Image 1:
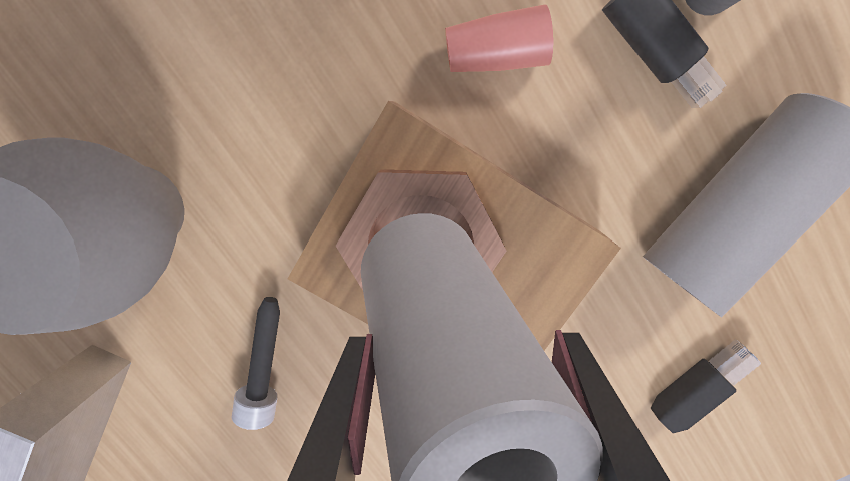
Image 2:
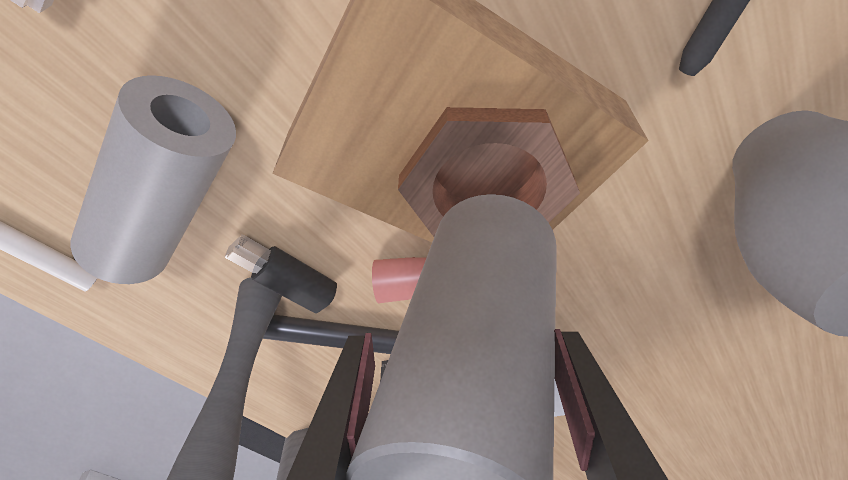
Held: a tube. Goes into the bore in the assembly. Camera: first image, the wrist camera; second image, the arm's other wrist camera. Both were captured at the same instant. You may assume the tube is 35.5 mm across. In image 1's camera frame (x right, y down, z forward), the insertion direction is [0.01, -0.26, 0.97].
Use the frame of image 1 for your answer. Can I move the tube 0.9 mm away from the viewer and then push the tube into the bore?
Not yet. Swing the tube's back end 13° to the left and 8° toward the viewer, pivoting on its tip. Then make that move, and slide it straight in.
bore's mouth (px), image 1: [420, 248]
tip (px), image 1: [419, 268]
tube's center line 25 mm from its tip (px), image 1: [436, 313]
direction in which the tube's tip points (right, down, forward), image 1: [-0.20, -0.40, 0.89]
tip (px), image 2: [494, 247]
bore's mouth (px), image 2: [489, 191]
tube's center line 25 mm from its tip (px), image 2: [483, 303]
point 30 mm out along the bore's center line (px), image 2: [498, 257]
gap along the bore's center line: 24.9 mm
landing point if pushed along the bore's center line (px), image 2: [487, 193]
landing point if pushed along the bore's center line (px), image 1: [422, 245]
